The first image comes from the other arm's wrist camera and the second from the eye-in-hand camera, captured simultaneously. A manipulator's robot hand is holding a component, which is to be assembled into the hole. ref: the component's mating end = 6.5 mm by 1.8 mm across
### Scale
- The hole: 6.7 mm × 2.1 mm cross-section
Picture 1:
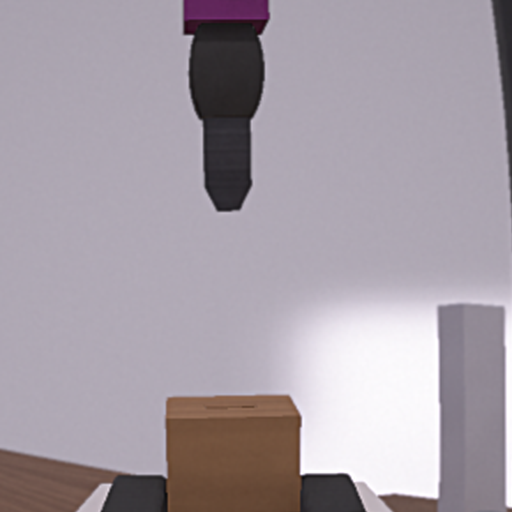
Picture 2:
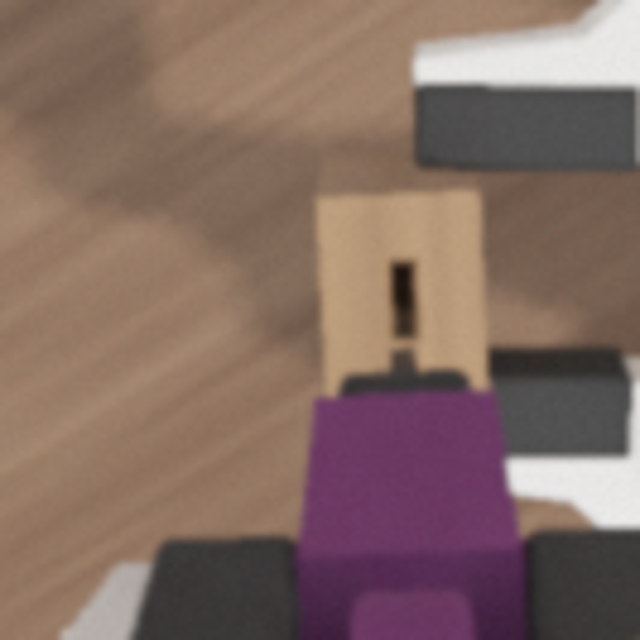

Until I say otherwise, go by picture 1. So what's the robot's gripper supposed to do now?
It's lined up and straight, so slide it straight in.

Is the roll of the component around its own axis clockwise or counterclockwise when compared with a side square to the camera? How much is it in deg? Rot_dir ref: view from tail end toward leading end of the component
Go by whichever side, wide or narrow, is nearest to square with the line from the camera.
Counterclockwise, 3 deg
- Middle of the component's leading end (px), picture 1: [228, 211]
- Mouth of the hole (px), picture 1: [230, 405]
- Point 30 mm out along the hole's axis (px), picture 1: [228, 189]
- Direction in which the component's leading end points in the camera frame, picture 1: [0.02, 0.98, 0.18]
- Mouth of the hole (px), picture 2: [402, 300]
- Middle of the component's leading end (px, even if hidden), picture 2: [405, 379]
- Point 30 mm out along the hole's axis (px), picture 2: [405, 388]
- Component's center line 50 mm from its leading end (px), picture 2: [413, 613]
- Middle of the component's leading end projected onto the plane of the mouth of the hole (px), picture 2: [403, 301]
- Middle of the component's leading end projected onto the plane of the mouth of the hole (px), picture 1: [230, 405]
